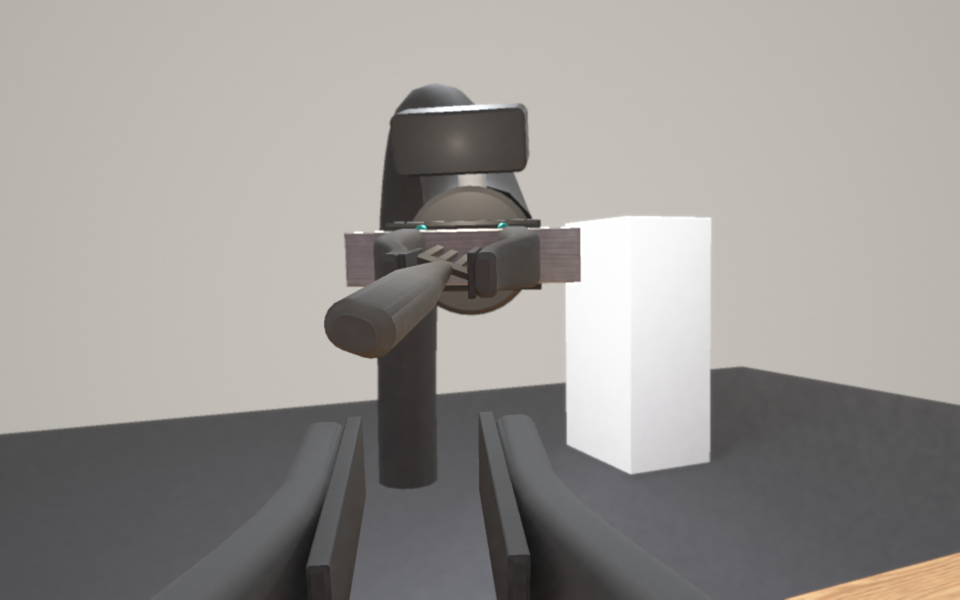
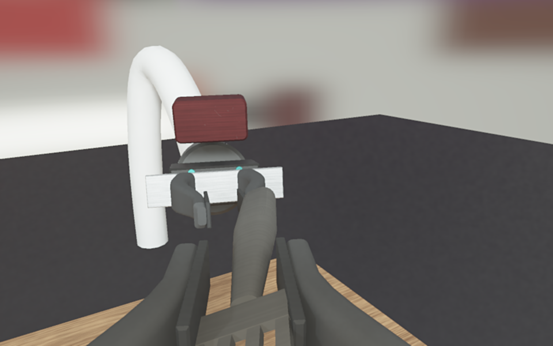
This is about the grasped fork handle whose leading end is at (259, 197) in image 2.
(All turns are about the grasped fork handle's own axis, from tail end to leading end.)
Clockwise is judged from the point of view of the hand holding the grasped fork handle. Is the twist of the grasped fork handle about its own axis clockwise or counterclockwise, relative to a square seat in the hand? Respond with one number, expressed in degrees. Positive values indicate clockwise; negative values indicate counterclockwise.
-19
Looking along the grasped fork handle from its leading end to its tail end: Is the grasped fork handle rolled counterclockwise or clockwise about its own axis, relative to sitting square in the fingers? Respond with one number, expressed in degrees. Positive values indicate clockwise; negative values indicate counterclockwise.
19
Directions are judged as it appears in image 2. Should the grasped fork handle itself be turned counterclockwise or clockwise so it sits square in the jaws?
Clockwise
